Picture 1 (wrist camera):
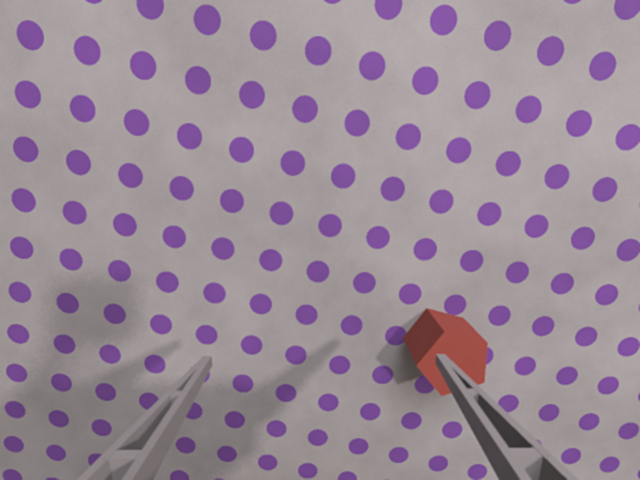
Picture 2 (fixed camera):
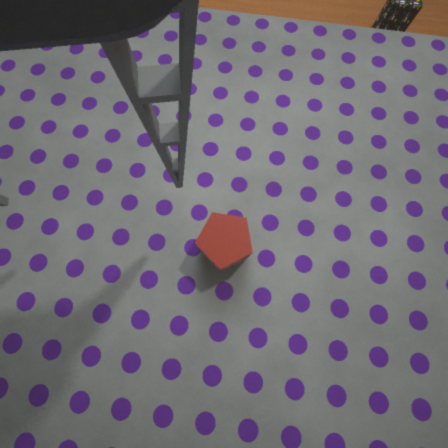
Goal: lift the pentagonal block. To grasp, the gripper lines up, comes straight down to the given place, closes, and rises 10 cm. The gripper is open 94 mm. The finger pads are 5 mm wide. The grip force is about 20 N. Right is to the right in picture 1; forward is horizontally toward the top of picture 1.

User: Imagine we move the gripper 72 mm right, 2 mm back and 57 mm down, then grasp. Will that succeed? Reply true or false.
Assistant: false

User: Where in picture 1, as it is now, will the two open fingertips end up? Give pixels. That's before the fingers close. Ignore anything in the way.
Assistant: [364, 306] and [521, 305]

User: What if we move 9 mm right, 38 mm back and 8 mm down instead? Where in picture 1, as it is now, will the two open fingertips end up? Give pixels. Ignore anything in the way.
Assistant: [242, 421] and [441, 419]

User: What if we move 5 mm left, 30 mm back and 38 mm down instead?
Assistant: [231, 368] and [398, 367]
